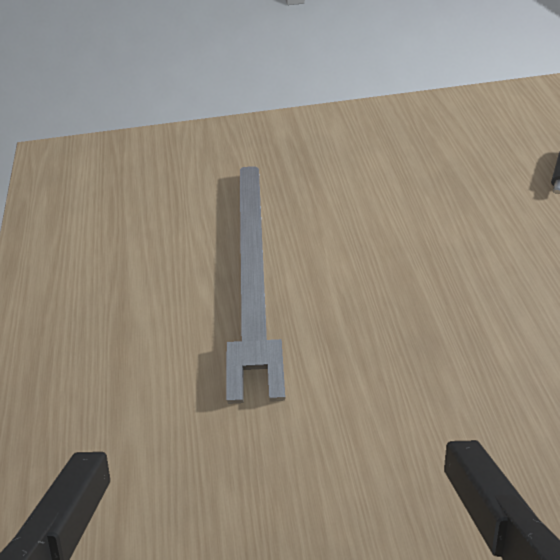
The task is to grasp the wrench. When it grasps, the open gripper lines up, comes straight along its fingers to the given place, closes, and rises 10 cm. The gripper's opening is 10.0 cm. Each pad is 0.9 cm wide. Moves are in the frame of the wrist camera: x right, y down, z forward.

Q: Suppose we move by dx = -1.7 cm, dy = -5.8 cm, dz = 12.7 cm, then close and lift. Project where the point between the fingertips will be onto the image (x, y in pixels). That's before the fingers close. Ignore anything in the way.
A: (251, 273)

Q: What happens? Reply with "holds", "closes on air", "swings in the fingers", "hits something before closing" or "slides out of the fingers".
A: holds
